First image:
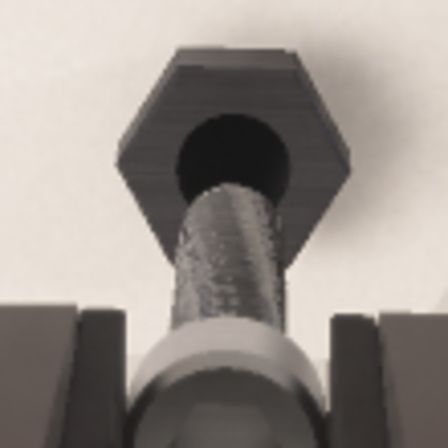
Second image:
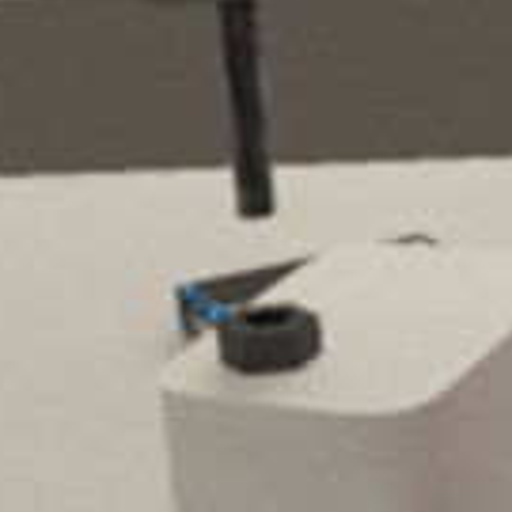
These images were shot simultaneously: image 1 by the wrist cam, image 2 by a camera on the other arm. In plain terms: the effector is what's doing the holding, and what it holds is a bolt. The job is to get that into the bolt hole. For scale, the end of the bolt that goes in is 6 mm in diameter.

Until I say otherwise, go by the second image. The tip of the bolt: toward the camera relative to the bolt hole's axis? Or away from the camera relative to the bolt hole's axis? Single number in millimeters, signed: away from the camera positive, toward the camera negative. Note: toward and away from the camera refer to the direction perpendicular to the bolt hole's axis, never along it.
0.0
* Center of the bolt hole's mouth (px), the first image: (233, 169)
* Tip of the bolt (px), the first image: (231, 234)
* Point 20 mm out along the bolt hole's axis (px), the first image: (231, 259)
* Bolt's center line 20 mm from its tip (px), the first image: (228, 341)
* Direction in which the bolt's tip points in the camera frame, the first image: [-0.01, -0.13, 0.99]
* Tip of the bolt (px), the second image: (257, 214)
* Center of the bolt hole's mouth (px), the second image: (267, 318)
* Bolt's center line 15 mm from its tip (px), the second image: (246, 108)
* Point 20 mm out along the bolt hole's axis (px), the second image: (253, 180)
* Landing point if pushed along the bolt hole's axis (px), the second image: (267, 318)
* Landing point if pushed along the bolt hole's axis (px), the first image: (233, 169)
